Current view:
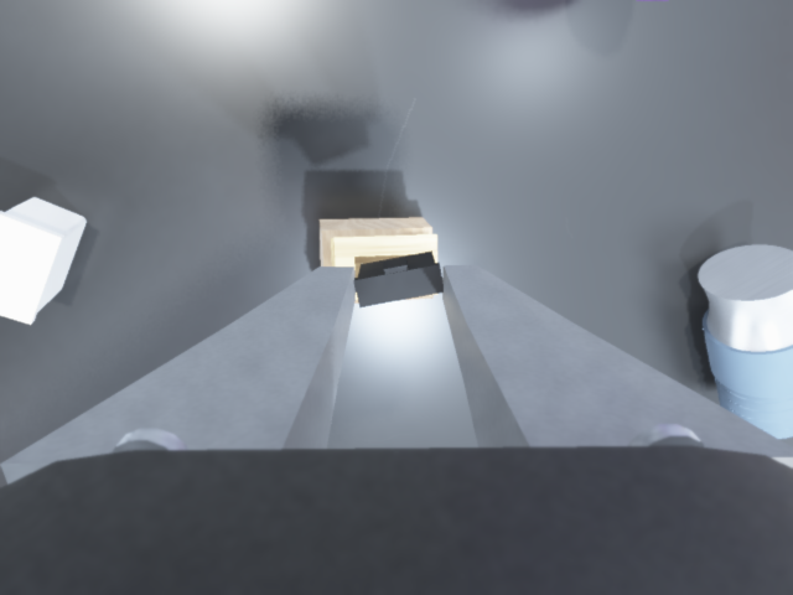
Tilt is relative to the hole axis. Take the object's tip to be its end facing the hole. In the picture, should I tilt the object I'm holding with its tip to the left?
Yes
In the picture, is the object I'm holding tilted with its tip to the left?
No
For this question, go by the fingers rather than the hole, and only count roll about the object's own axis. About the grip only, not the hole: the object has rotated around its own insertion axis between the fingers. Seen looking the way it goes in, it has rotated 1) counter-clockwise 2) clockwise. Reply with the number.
1
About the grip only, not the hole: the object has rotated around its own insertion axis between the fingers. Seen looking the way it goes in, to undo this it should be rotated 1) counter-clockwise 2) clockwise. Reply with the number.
2
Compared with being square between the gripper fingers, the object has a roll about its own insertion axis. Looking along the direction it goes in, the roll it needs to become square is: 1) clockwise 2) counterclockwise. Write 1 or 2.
1
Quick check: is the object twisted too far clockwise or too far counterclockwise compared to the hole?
counterclockwise
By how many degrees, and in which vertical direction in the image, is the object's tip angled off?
15° up
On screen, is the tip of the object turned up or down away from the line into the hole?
up
